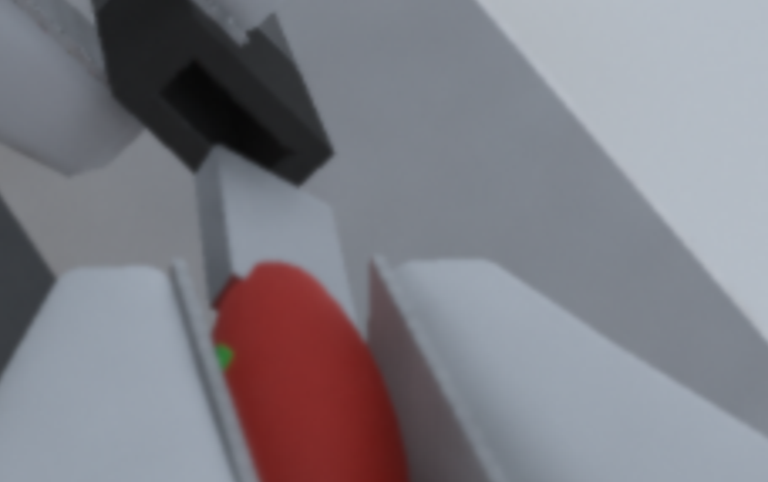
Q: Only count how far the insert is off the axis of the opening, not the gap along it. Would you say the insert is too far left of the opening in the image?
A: No

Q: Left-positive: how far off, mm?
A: -1.0 mm

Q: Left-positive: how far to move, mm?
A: 1.0 mm

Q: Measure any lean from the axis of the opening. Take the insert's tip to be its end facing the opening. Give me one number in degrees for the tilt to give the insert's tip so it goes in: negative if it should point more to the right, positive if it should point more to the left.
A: +4°

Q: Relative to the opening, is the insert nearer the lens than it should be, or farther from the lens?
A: Farther

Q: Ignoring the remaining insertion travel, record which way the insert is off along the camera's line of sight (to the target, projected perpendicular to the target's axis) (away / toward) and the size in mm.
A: Away, 2.5 mm

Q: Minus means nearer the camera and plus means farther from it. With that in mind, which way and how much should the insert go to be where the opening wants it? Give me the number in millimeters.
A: -2.5 mm

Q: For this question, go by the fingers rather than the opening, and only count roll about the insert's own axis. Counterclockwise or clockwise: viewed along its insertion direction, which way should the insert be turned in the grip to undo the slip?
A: It should be turned counterclockwise in the grip.

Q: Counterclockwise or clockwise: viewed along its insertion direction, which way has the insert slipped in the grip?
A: It has slipped clockwise in the grip.

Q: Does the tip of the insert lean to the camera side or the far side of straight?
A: It leans to the camera side, by 2°.

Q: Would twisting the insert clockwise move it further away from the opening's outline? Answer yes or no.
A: No
